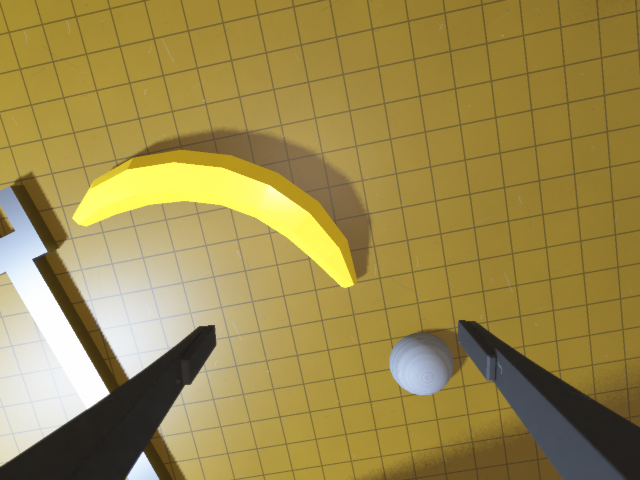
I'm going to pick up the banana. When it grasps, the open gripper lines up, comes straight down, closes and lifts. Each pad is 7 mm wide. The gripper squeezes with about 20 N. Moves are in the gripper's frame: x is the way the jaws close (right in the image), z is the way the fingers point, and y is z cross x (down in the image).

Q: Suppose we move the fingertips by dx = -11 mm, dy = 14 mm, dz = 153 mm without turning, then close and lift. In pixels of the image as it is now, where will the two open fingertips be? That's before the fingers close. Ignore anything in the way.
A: [264, 263] and [371, 260]

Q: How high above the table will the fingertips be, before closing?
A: 15 mm

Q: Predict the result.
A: It slips out of the fingers as they lift.
